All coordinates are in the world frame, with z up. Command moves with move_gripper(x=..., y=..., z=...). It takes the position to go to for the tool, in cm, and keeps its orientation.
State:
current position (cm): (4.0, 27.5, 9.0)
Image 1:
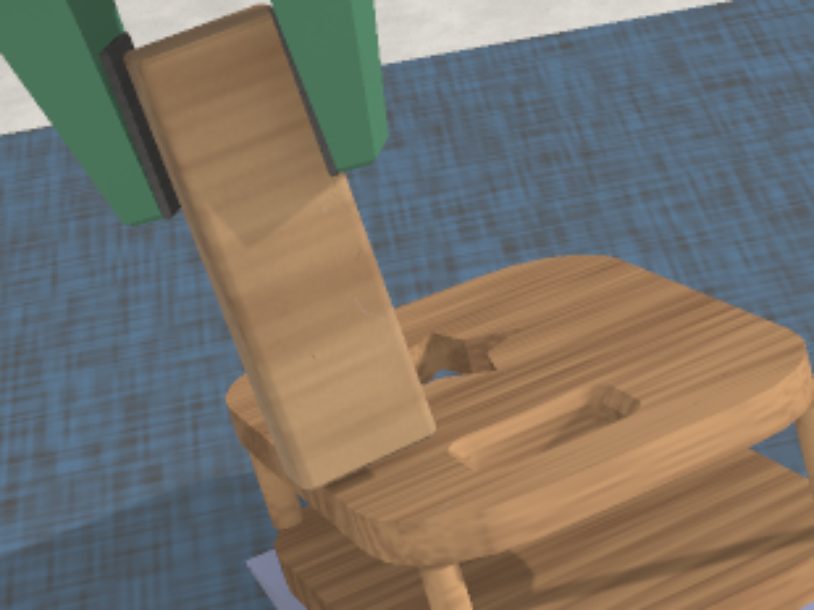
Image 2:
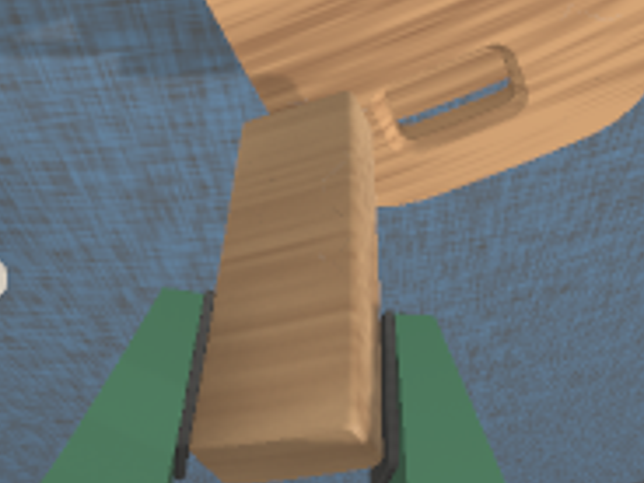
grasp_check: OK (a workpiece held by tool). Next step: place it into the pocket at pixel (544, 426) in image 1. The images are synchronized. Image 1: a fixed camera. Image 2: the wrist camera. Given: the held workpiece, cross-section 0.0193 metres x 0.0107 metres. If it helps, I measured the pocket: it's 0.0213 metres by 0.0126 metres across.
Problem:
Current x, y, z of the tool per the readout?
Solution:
(4.0, 27.5, 9.0)

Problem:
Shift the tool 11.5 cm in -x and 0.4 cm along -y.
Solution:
move_gripper(x=-7.5, y=27.1, z=9.0)
